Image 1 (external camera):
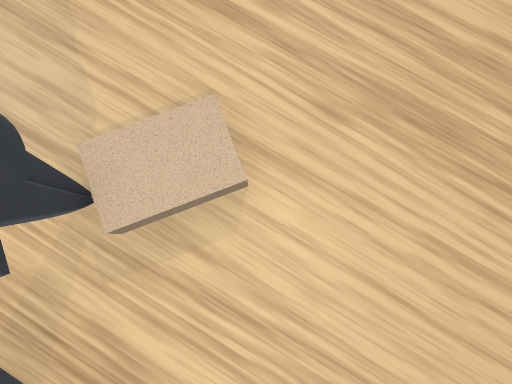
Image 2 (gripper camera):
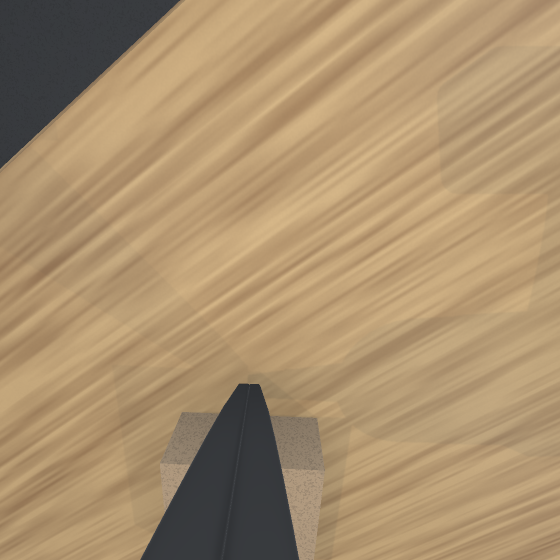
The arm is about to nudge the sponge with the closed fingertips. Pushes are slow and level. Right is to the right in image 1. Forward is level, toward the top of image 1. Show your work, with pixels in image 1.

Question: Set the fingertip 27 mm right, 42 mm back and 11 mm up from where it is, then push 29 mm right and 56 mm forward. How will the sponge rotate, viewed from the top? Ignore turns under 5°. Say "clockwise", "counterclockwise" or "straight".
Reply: Center of mass: (166, 166)
Path: (112, 259) to (157, 179)
The line of the push goes through the center of mass.
The fingertip meets that side 48° from head-on, so it slides along it, and the force ends up left of the center of mass.
That turns it clockwise.
Answer: clockwise
